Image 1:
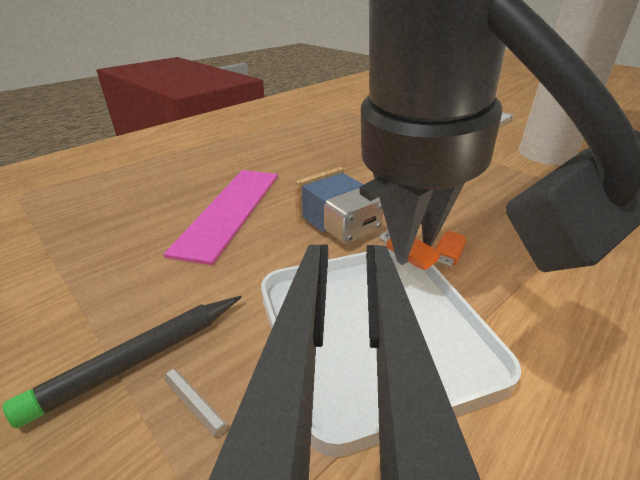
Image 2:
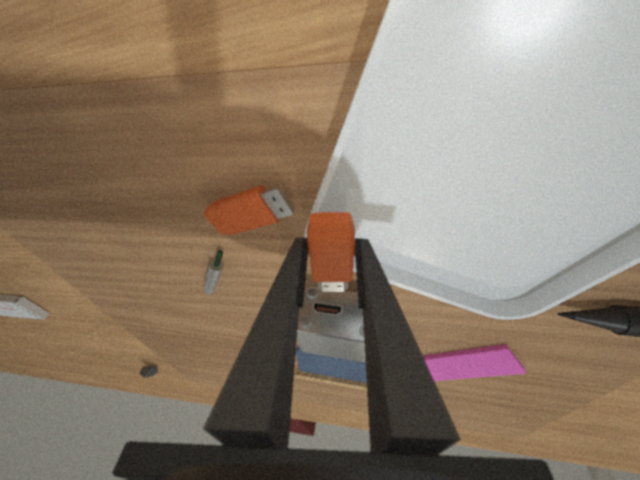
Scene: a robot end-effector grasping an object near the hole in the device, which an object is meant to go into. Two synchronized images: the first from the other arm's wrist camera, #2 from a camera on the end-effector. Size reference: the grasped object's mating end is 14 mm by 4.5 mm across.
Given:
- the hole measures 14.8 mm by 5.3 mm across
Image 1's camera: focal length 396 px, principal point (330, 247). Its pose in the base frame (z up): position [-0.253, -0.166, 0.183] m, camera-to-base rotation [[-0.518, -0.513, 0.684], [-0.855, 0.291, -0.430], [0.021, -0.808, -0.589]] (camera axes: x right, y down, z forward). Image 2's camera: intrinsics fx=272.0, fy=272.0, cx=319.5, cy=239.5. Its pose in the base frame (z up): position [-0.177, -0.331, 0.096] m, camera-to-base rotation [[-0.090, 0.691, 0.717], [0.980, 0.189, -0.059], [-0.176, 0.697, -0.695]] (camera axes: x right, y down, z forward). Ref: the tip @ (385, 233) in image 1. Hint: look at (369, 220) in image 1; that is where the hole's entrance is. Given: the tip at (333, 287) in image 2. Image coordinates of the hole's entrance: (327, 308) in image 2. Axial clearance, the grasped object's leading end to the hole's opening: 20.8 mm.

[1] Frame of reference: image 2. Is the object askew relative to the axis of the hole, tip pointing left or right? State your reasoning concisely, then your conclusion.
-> Tip at (333, 287)
30 mm back along its center line: (331, 242)
If it were straight, that would be at (333, 243)
The difference has a component of 2.3 px left
At about 2.51 px/mm, that's 2.3 / 2.51 = 0.9 mm
Its back end leans asin(0.9 / 30) = 2° that way, so its tip points right
So: Right
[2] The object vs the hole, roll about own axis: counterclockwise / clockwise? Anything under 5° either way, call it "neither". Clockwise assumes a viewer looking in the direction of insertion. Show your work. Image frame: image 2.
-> Across its tip, its midline runs from (318, 287) to (347, 287)
Matched to the hole, that would run from (318, 286) to (347, 289)
So it's rolled about 8° counterclockwise
So: Counterclockwise
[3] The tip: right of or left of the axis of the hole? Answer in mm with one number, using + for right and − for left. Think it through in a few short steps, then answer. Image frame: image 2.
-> Tip at (333, 287), hole at (327, 308)
Gap along the axis ≈ 20.8 mm
Pushed straight in, it lands at (332, 310)
Its miss has a component of 5.5 px right
Scale that way ≈ 1.89 px/mm
Offset = 5.5 / 1.89 = 2.9 mm
So: 2.9
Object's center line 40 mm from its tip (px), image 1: (428, 260)
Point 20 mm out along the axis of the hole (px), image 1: (387, 232)
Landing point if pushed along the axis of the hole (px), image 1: (366, 221)
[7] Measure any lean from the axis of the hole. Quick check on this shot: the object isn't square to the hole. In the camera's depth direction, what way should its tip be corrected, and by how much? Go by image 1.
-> Away from the camera, 2°
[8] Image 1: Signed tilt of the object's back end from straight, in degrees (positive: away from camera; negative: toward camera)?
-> +2°
